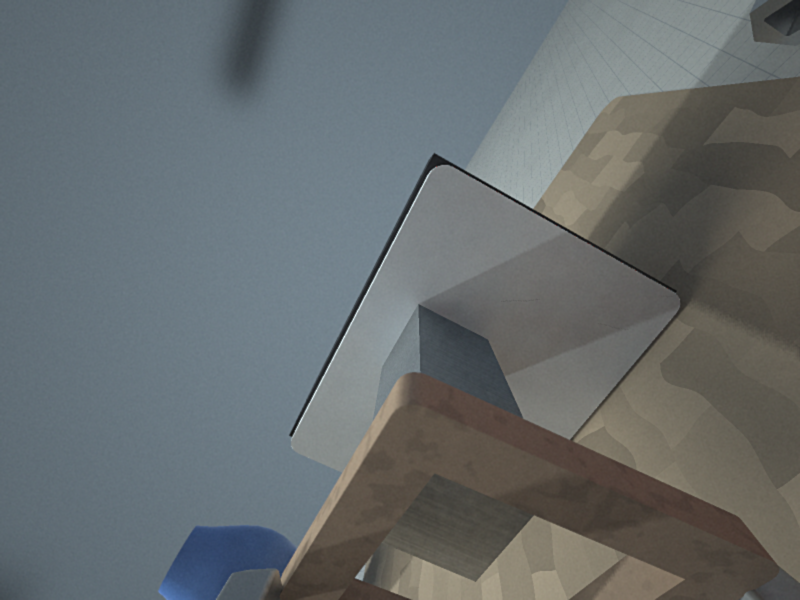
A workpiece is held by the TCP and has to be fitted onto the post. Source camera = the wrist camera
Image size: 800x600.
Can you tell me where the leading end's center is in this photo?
(482, 553)
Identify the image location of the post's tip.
(451, 511)
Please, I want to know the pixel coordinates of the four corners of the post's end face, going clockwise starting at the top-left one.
(421, 427), (556, 490), (475, 581), (353, 530)
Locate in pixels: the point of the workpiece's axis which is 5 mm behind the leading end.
(487, 597)
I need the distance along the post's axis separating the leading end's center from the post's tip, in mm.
11.5
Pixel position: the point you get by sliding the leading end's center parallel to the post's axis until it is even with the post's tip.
(469, 482)
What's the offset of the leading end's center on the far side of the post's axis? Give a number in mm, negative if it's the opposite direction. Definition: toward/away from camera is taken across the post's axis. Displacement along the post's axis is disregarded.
-5.7
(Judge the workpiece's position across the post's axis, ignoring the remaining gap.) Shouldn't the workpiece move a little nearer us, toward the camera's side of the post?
No
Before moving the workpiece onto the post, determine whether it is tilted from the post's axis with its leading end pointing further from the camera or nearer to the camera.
Nearer
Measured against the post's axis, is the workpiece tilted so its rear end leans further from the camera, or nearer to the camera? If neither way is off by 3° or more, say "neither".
Further
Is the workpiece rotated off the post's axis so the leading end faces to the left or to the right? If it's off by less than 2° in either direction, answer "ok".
Right
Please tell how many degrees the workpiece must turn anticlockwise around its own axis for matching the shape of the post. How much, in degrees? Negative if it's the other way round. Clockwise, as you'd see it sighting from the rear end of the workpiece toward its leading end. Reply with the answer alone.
-2
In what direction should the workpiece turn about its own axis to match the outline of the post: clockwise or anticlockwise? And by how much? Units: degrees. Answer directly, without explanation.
2° clockwise
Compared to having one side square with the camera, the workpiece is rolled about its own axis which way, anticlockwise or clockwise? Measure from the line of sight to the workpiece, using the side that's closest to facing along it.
Clockwise
